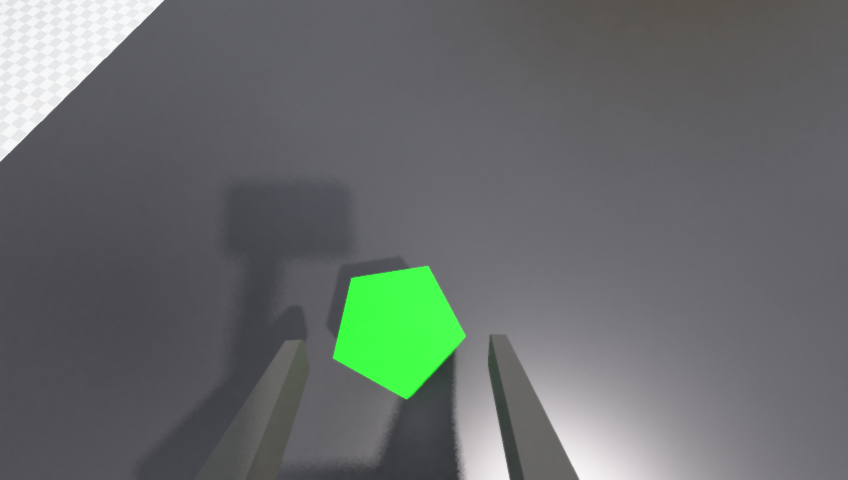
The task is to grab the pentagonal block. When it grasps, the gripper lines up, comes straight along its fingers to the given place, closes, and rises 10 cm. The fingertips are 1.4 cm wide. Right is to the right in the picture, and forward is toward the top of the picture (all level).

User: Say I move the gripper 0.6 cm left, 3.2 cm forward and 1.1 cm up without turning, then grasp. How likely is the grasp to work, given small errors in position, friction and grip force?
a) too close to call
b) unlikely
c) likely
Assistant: b

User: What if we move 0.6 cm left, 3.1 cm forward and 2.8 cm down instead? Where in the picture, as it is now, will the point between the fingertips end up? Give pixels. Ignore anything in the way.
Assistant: [391, 274]

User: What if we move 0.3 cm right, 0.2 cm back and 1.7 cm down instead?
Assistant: [409, 361]

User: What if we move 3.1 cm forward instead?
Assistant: [399, 253]

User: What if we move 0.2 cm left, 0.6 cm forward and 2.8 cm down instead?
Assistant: [399, 338]

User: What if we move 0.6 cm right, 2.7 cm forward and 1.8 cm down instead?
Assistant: [419, 277]

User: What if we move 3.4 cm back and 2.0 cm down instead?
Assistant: [400, 466]

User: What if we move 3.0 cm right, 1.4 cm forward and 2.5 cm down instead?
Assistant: [484, 316]
